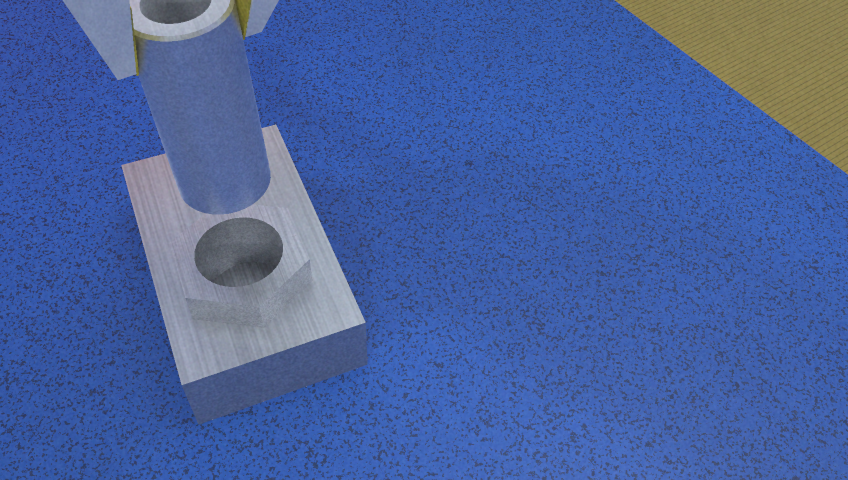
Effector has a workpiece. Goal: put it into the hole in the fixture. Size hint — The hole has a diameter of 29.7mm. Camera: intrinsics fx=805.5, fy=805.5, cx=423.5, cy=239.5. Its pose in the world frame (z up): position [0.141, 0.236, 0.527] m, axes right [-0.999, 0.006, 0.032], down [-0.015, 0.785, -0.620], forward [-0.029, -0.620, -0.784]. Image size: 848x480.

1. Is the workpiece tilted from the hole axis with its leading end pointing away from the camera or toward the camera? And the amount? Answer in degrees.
0 deg
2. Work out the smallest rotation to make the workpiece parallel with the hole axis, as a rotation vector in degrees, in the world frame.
[1, -1, 0]
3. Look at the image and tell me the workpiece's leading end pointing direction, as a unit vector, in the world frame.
[-0.02, -0.01, -1.00]
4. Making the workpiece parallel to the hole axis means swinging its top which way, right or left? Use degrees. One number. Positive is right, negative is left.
1
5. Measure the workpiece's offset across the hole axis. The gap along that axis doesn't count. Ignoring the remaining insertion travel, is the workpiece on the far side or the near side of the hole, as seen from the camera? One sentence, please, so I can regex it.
It is on the far side.
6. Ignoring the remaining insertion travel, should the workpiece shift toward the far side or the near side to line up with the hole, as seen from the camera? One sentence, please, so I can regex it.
It should shift toward the near side.
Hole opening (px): (238, 251)
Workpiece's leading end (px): (224, 179)
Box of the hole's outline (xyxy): [194, 217, 282, 286]
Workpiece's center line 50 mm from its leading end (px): (190, 53)
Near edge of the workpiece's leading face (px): (232, 212)
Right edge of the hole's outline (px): (282, 241)
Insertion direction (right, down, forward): [-0.03, 0.62, 0.78]
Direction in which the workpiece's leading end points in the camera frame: [-0.01, 0.61, 0.79]
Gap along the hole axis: 29 mm
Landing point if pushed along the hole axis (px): (238, 236)
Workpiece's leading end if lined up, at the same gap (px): (225, 194)
